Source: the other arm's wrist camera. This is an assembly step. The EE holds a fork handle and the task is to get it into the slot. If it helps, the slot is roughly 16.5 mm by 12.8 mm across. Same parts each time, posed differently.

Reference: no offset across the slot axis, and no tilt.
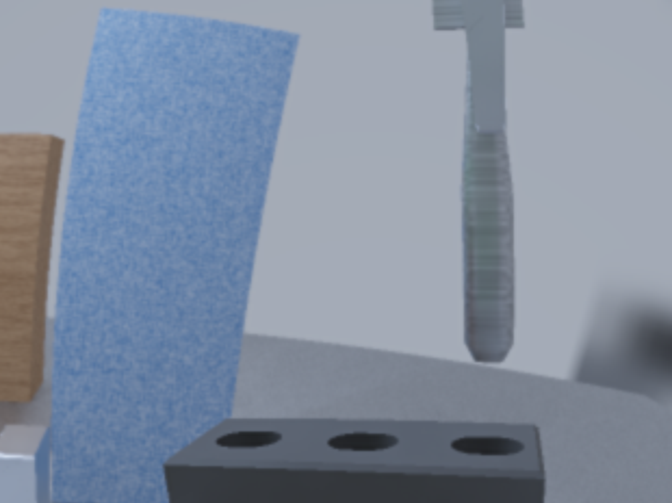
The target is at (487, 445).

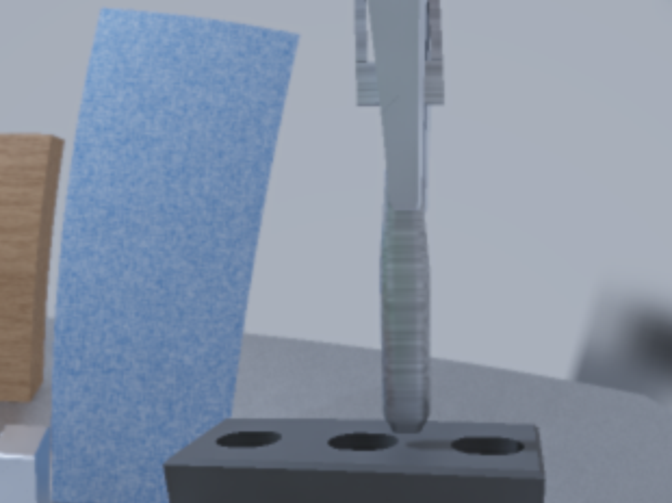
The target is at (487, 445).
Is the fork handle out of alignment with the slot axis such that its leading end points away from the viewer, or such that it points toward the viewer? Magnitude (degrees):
3° toward
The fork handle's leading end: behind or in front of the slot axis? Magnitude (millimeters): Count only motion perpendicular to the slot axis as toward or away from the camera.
0.6 mm behind
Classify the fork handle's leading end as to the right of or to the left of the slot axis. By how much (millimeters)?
18.0 mm left
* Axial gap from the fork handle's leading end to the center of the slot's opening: 3.1 mm

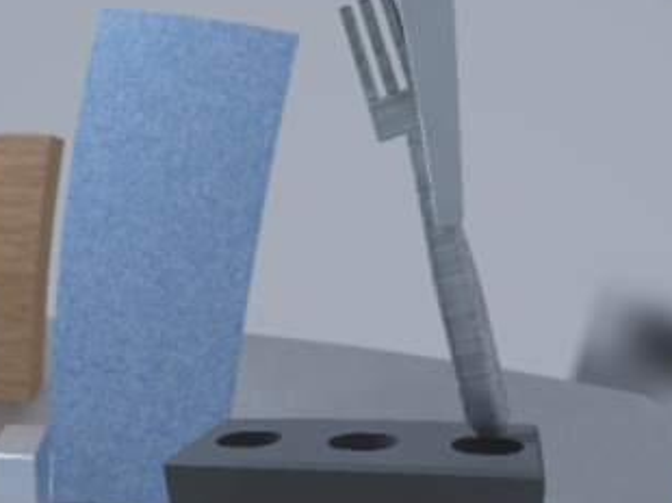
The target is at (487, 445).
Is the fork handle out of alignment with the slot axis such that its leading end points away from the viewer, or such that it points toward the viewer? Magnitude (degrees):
5° toward
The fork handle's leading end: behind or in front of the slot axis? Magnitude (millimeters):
5.4 mm behind
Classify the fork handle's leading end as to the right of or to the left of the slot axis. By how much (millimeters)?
0.8 mm right
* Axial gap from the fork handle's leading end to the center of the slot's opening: 0.9 mm

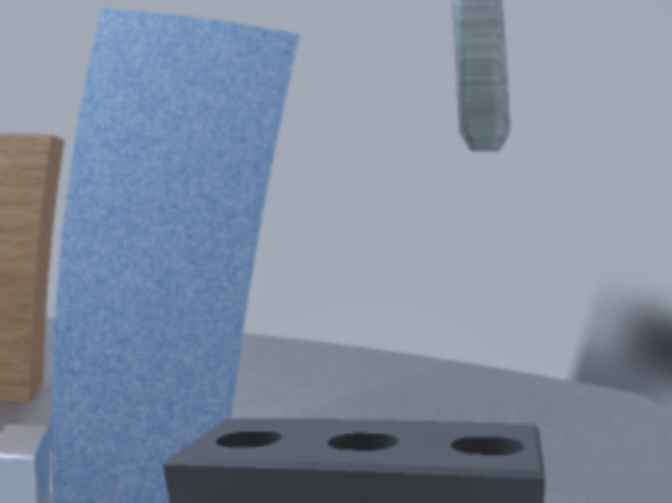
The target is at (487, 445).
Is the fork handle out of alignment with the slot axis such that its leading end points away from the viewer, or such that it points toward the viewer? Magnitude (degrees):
0°
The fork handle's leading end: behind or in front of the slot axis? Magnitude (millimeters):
0.5 mm behind
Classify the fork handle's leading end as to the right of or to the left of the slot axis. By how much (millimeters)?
0.1 mm left
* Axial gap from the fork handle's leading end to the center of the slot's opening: 63.9 mm

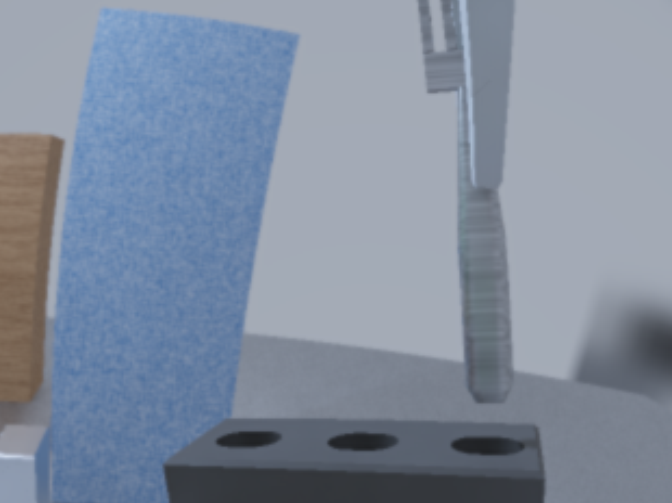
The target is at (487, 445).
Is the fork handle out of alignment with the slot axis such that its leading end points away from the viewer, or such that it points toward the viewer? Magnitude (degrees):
9° toward
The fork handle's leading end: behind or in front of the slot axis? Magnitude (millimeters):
1.6 mm behind
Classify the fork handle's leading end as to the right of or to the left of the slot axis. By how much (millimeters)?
0.4 mm right
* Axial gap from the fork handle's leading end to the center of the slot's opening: 9.4 mm

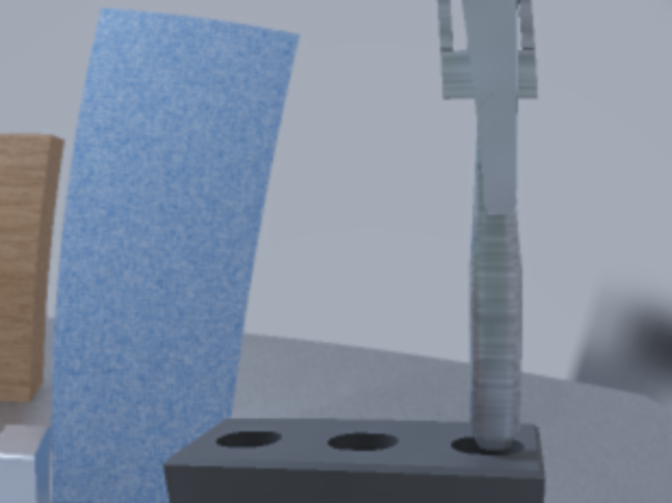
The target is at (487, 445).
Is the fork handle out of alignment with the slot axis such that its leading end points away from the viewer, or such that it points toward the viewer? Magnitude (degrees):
0°
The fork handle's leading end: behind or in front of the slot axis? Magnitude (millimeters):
5.6 mm in front
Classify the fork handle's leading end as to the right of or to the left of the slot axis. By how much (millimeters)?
1.4 mm right
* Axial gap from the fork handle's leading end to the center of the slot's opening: 1.7 mm

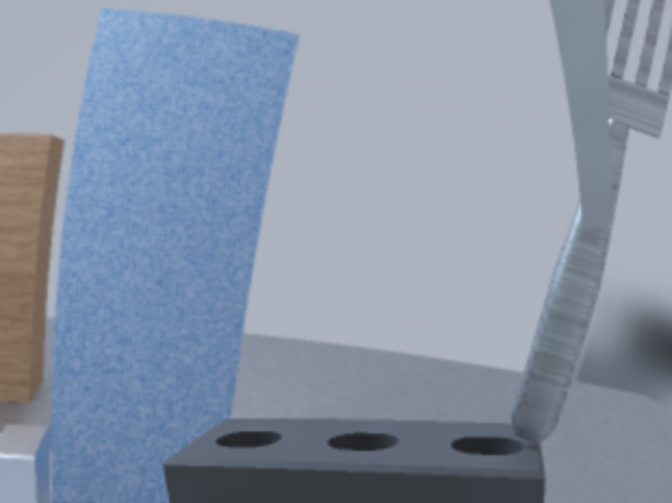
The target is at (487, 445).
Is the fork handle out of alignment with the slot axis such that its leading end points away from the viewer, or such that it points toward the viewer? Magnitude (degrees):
4° toward
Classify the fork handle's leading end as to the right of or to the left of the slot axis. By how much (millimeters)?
8.9 mm right
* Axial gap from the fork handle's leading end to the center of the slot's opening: 2.1 mm
